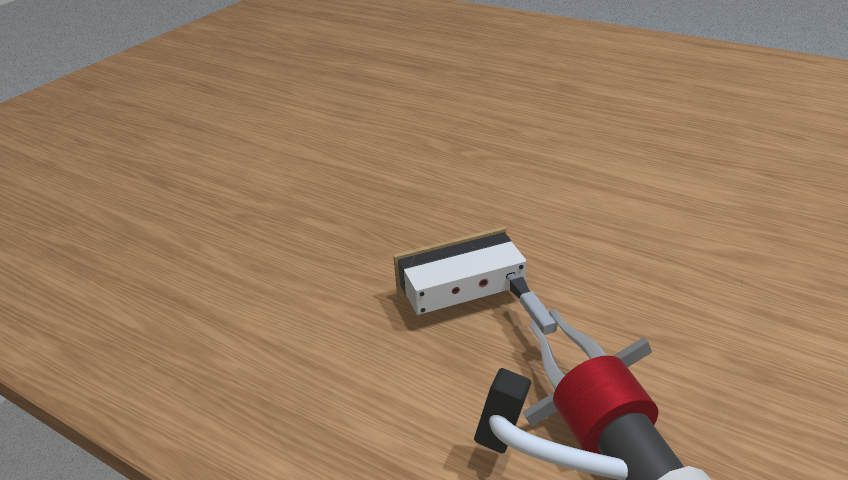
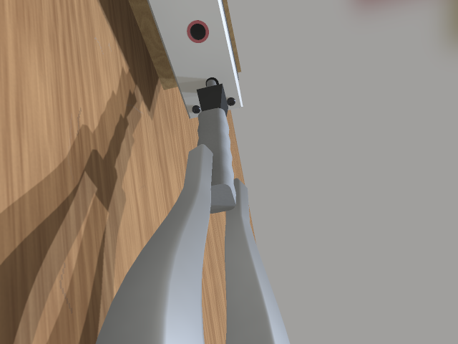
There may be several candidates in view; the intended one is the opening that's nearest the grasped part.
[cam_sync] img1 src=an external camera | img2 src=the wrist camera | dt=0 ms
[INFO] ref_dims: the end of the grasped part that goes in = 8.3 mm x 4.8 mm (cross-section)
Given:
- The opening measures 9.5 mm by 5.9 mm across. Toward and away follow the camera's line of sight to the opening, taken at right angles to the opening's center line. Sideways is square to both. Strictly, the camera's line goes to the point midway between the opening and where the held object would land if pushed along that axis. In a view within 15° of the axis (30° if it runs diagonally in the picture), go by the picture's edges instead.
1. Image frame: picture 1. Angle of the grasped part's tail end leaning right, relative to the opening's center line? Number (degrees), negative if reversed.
0

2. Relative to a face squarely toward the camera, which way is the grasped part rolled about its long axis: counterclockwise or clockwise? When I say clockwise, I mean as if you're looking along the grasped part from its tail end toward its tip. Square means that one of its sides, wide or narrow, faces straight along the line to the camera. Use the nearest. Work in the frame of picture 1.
clockwise

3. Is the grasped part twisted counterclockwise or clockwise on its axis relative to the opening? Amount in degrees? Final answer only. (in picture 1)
0 degrees

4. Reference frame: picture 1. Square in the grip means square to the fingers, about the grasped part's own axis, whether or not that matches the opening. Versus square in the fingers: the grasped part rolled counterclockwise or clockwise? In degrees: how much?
clockwise, 24 degrees
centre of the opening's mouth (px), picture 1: (510, 275)
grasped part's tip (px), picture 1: (510, 275)
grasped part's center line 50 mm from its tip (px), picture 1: (535, 308)
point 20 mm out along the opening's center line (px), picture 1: (520, 288)
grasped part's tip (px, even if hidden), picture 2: (212, 86)
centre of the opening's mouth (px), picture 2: (213, 86)
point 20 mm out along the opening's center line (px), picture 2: (213, 106)
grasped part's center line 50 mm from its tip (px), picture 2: (214, 146)
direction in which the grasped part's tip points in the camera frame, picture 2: [-0.06, -0.67, 0.74]
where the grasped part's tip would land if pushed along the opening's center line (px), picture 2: (212, 86)
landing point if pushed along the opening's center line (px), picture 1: (510, 275)
